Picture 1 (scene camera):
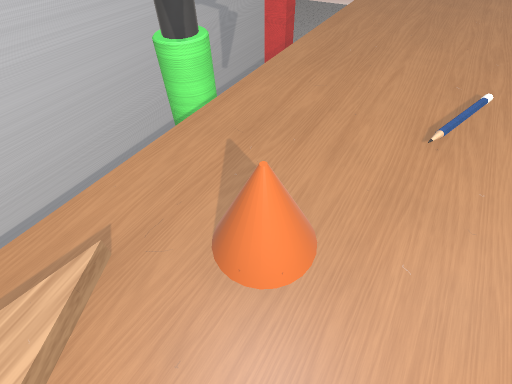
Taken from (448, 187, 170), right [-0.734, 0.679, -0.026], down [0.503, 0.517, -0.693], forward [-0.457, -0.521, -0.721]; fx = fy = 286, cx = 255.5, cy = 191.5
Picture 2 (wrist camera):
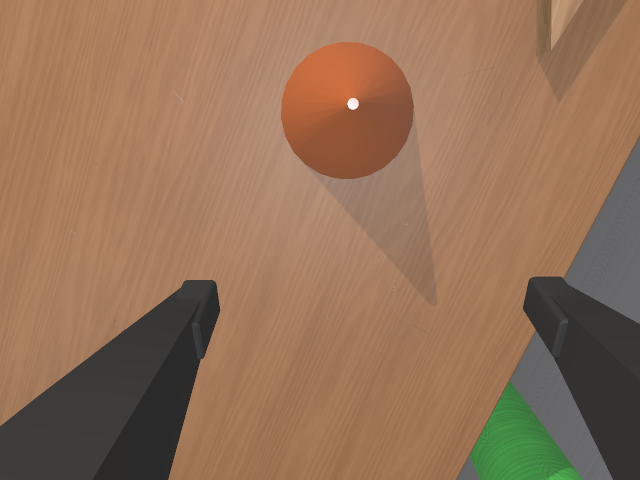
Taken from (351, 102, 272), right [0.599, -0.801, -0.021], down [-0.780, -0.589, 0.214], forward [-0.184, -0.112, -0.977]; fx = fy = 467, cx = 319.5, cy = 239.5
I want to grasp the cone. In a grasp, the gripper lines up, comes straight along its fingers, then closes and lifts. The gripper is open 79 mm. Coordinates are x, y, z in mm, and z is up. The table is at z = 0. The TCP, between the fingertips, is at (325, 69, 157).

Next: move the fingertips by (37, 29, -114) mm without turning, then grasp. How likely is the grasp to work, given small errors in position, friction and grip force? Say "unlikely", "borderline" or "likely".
borderline
